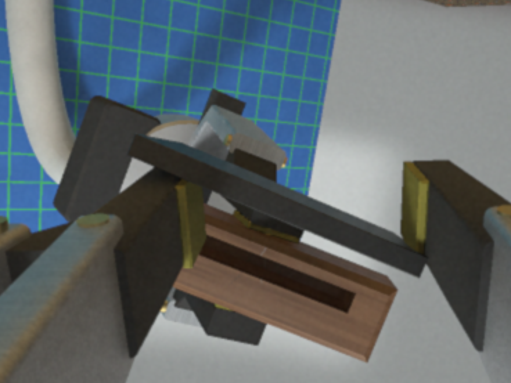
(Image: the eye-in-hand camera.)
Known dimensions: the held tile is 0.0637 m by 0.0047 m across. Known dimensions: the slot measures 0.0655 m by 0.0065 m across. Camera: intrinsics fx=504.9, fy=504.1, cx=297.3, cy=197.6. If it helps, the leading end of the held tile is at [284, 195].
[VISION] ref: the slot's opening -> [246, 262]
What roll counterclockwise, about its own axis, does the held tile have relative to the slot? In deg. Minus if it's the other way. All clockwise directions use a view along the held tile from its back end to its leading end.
-1
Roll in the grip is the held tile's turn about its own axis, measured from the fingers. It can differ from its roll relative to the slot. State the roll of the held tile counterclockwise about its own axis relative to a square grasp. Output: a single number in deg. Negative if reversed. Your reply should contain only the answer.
-24
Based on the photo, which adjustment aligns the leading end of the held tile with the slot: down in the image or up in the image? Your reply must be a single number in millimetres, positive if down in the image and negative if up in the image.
19.5
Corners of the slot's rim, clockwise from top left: [144, 209], [356, 293], [347, 313], [136, 230]
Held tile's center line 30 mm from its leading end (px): [280, 203]
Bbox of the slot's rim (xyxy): [136, 209, 356, 313]
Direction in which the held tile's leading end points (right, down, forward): [0.01, -0.06, 1.00]
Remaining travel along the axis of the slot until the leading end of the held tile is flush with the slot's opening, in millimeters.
Can't tell exactly from nearly end-on: probably 0 to 10 mm. A side view would settle it.
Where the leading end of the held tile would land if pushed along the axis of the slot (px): [285, 194]
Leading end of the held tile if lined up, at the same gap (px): [245, 264]
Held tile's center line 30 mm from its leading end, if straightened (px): [280, 203]
